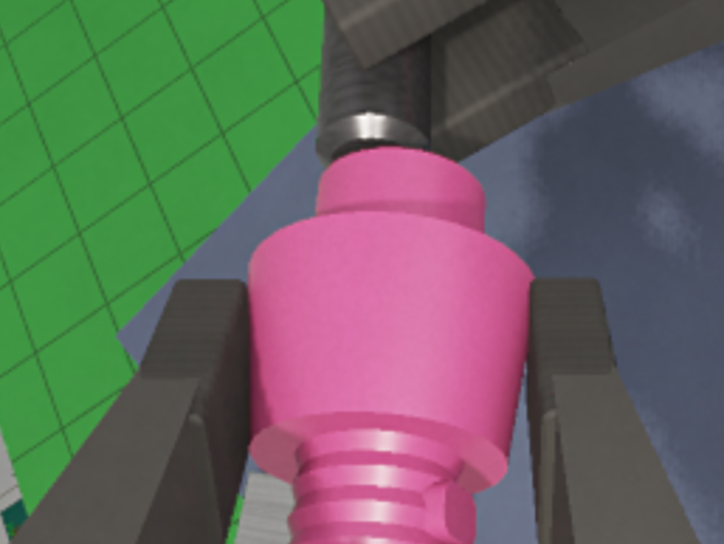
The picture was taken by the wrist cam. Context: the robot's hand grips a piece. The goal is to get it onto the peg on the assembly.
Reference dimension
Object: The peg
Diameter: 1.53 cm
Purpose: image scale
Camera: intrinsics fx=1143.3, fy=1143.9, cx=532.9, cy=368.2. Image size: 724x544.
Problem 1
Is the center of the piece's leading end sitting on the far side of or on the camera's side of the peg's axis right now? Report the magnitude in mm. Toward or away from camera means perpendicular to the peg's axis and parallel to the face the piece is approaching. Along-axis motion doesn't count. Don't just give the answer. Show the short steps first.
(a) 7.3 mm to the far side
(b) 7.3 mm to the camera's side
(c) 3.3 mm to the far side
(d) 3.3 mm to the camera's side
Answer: Leading end at (402, 196), peg at (373, 164)
Gap along the axis ≈ 2.5 mm
Pushed straight on, it lands at (403, 181)
Its miss has a component of 15.3 px away from the camera
Scale that way ≈ 4.6 px/mm
Offset = 15.3 / 4.6 = 3.3 mm
Answer: c
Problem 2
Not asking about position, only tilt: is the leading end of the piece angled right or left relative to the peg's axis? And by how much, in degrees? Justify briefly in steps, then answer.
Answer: Leading end at (402, 196)
30 mm back along its center line: (385, 400)
If it were straight, that would be at (399, 396)
The difference has a component of 14.4 px left
At about 8.2 px/mm, that's 14.4 / 8.2 = 1.8 mm
Its rear end leans asin(1.8 / 30) = 3° that way, so its leading end points right
Answer: 3° right
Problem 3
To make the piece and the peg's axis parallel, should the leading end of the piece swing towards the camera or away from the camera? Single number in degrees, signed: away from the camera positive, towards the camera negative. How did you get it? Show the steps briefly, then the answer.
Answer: Leading end at (402, 196)
30 mm back along its center line: (385, 400)
If it were straight, that would be at (399, 396)
The difference has a component of 5.4 px away from the camera
At about 3.62 px/mm, that's 5.4 / 3.62 = 1.5 mm
Its rear end leans asin(1.5 / 30) = 3° that way, so its leading end points towards the camera
Answer: +3
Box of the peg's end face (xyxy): [330, 137, 416, 190]
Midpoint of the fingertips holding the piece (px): (392, 342)
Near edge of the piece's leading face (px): (404, 146)
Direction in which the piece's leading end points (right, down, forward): [0.02, -0.90, 0.43]
